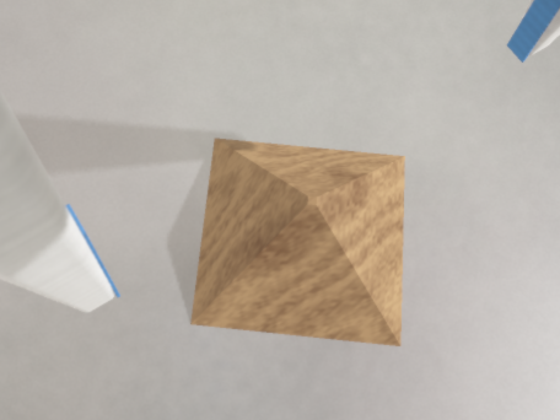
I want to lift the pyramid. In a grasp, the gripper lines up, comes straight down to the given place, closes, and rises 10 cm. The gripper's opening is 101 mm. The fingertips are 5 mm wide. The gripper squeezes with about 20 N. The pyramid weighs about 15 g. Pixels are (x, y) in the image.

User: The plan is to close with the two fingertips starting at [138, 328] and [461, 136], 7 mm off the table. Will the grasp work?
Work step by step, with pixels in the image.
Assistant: Way in: clear.
The fingers overlap it by 19 mm from their tips.
They meet a corner or a slope.
That's too steep for friction to hold.
Answer: No
